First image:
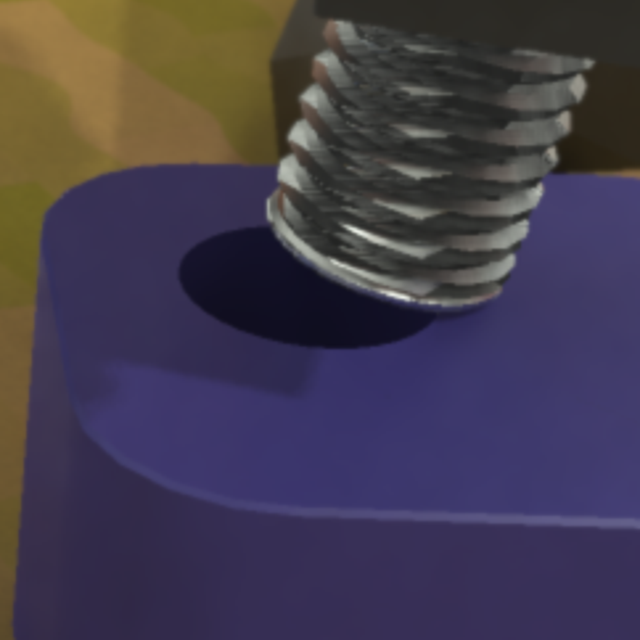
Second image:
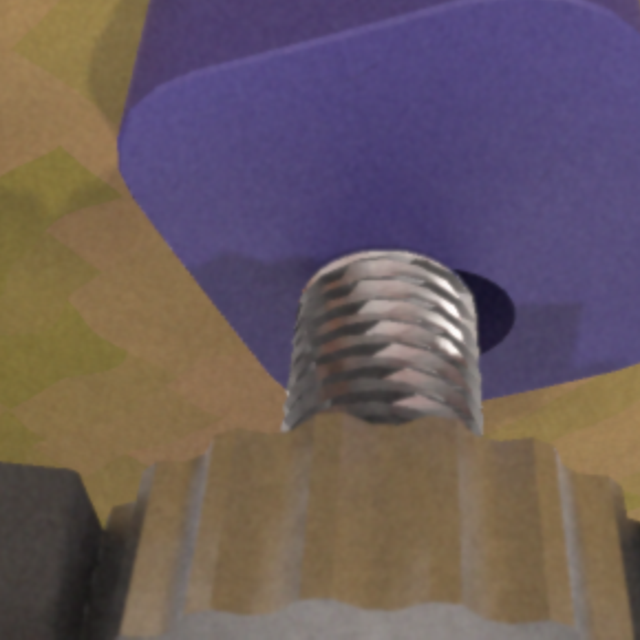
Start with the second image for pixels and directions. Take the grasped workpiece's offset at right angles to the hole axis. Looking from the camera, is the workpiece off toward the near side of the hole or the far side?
Near side
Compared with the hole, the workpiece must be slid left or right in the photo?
Right
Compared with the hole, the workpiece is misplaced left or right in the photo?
Left
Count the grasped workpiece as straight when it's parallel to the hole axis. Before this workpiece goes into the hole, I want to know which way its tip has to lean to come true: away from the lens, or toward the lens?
Toward the lens
